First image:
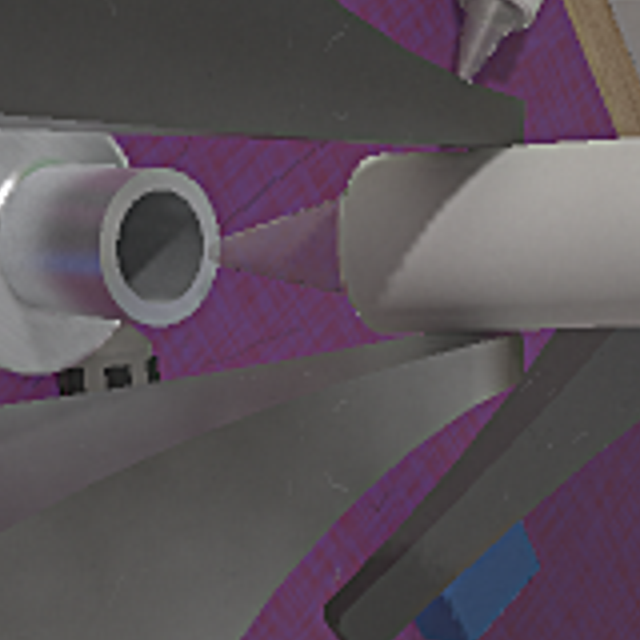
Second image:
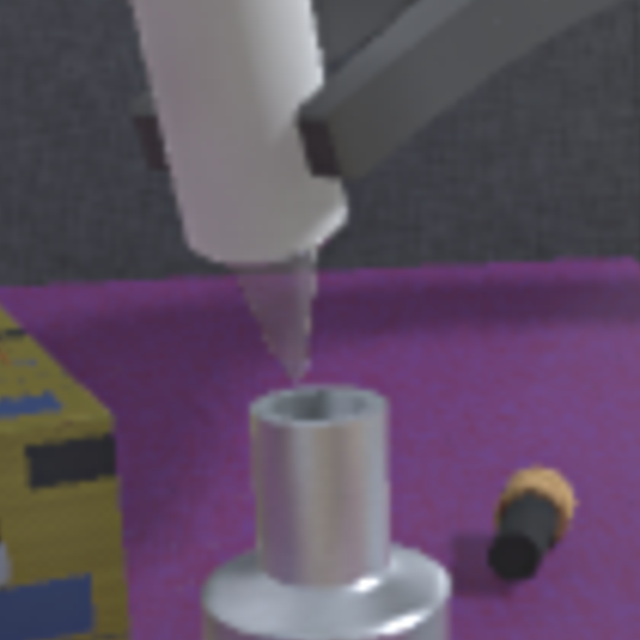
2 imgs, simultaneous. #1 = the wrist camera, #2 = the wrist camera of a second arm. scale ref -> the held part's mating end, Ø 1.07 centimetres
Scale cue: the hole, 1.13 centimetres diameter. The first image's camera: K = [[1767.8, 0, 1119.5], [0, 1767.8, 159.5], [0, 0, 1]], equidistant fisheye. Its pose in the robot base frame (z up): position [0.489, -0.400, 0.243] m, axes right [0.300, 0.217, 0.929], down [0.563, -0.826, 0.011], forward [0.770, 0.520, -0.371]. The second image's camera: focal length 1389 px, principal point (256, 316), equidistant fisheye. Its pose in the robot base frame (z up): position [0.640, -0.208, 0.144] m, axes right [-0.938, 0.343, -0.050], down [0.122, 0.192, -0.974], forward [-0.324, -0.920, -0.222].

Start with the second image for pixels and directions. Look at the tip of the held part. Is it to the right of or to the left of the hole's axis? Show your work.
Tip at (296, 374), hole at (318, 405)
Gap along the axis ≈ 4.4 mm
Pushed straight in, it lands at (298, 412)
Its miss has a component of 20.7 px to the left
Scale that way ≈ 8.96 px/mm
Offset = 20.7 / 8.96 = 2.3 mm
Answer: left
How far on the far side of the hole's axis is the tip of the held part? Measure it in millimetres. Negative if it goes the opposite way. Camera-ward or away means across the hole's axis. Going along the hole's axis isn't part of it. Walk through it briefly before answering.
The second image: tip at (296, 374), hole at (318, 405)
The first image: tip at (213, 252), hole at (161, 247)
Let g be the gap along the axis, d the offset away from the second image's camera, and s the offset to the right in the second image
s ≈ -2.3 mm
In the second image it looks 3.5 mm out along the axis: 0.96 g + 0.29 d = 3.5
In the first image it looks 5.4 mm out along the axis: 0.61 g - 0.61 d - 0.51 s = 5.4
Solving: g = 4.4 mm, d = -2.5 mm
Answer: -2.5
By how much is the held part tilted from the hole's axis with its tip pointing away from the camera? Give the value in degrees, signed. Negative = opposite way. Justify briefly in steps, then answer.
If it were straight, the held part would be seen about 75° from end-on
It's seen about 57° from end-on
Its tail end leans 75 - 57 = 18° nearer to the camera, so its tip points further from the camera
Answer: 18
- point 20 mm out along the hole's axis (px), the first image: (290, 256)
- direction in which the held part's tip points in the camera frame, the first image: [-1.00, 0.06, 0.05]
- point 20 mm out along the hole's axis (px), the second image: (311, 229)
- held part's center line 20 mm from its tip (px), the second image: (264, 213)
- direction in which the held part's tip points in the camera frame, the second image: [0.18, 0.85, 0.50]
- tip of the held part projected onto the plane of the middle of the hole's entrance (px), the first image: (187, 250)
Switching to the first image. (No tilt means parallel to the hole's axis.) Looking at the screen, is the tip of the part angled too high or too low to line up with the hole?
Too low
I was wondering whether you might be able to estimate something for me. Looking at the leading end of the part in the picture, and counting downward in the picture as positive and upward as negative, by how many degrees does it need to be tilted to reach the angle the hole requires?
-6°
